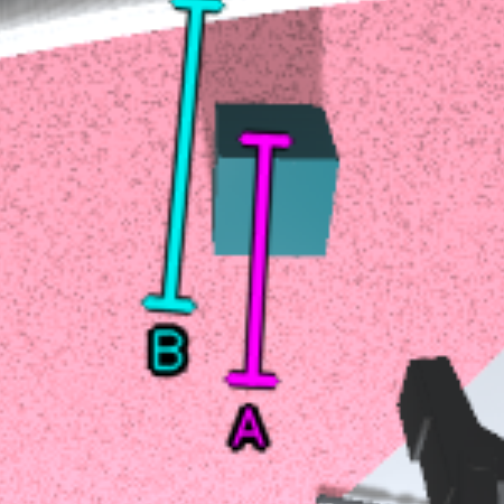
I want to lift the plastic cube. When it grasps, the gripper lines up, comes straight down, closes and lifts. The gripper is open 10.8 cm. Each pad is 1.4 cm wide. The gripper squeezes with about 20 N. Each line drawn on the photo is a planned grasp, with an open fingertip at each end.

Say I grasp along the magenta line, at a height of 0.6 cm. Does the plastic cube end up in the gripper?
No.
